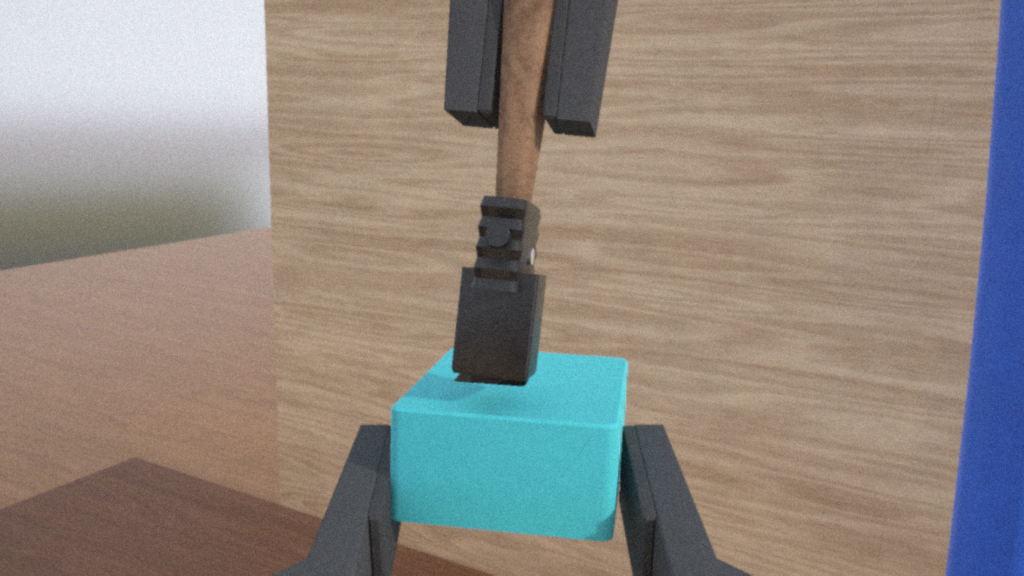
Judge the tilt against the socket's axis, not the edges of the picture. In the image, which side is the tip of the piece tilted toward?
Left

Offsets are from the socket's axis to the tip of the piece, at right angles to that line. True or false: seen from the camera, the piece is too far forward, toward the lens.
True

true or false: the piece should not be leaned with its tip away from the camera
false

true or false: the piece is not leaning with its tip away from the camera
true

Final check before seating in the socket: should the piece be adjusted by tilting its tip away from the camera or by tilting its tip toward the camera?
It should be adjusted by tilting its tip 8° away from the camera.
